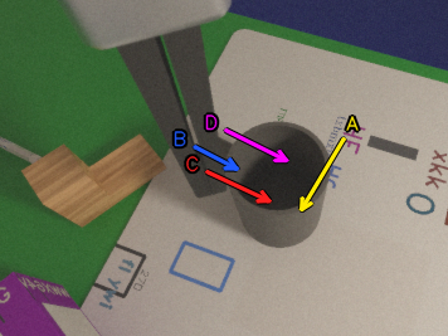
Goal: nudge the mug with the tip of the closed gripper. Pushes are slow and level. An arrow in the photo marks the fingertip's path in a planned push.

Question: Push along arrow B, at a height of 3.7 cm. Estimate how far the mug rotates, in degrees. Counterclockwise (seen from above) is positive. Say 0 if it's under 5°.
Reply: 0
